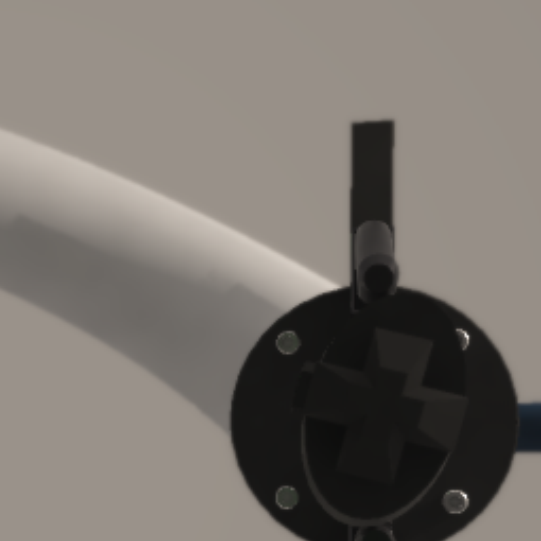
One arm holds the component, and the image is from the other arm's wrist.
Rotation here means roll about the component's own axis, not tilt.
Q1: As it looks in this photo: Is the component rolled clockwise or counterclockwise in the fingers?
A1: clockwise

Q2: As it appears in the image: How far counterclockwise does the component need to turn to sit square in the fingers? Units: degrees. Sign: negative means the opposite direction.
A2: +15

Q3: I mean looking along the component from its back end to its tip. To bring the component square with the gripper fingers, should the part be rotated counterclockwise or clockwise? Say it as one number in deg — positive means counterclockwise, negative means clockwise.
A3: -15
